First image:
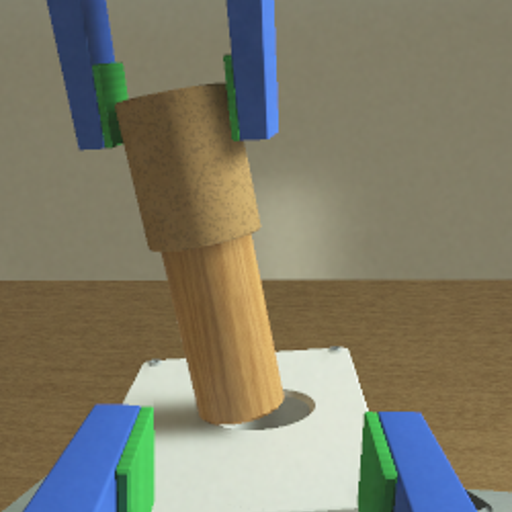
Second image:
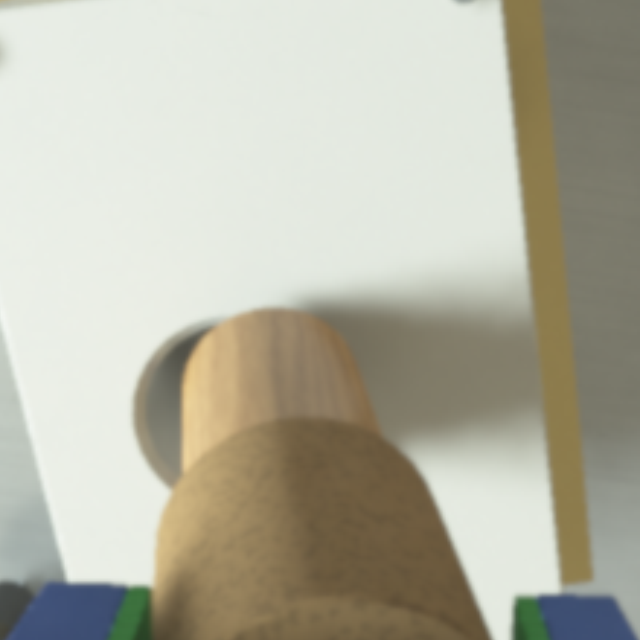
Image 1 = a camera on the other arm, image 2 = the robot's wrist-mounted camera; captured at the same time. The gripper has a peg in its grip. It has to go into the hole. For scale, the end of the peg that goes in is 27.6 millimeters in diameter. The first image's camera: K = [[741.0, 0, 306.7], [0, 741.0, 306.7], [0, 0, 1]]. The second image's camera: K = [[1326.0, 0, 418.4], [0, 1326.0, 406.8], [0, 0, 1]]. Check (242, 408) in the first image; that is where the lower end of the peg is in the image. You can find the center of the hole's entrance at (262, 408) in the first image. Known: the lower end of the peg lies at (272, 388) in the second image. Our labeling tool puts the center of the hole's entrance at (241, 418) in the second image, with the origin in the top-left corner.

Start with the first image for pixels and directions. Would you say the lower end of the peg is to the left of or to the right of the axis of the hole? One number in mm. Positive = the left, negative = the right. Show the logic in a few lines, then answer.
Tip at (242, 408), hole at (262, 408)
Gap along the axis ≈ 2.5 mm
Pushed straight in, it lands at (243, 415)
Its miss has a component of 19.7 px to the left
Scale that way ≈ 3.1 px/mm
Offset = 19.7 / 3.1 = 6.4 mm
Final answer: 6.4
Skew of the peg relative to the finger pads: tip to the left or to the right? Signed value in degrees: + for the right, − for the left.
7
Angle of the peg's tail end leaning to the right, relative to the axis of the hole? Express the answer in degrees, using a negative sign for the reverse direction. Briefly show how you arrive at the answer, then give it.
Tip at (242, 408)
50 mm back along its center line: (209, 256)
If it were straight, that would be at (228, 254)
The difference has a component of 19.6 px to the left
At about 3.32 px/mm, that's 19.6 / 3.32 = 5.9 mm
Its tail end leans asin(5.9 / 50) = 7° that way, so its tip points to the right
Final answer: -7
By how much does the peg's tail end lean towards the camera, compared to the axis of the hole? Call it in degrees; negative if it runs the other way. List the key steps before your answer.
If it were straight, the peg would be seen about 68° from end-on
It's seen about 70° from end-on
Its tail end leans 70 - 68 = 2° further from the camera, so its tip points nearer to the camera
Final answer: -2
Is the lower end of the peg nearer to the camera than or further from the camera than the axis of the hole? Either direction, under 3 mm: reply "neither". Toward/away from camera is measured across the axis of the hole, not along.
Nearer
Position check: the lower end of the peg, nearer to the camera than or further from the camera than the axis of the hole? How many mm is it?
Nearer, 4.9 mm
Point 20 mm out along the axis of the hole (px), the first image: (257, 350)
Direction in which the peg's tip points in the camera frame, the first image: [0.18, 0.95, 0.24]
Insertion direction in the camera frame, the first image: [0.06, 0.97, 0.25]
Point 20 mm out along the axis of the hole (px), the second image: (230, 468)
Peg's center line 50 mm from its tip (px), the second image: (297, 528)
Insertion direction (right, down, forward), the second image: [-0.04, -0.36, 0.93]
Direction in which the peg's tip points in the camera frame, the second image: [-0.16, -0.36, 0.92]
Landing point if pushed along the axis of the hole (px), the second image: (273, 382)
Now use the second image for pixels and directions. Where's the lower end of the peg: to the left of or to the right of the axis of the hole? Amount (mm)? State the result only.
Right, 3.9 mm
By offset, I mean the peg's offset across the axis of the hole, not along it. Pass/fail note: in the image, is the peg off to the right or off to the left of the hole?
Off to the right
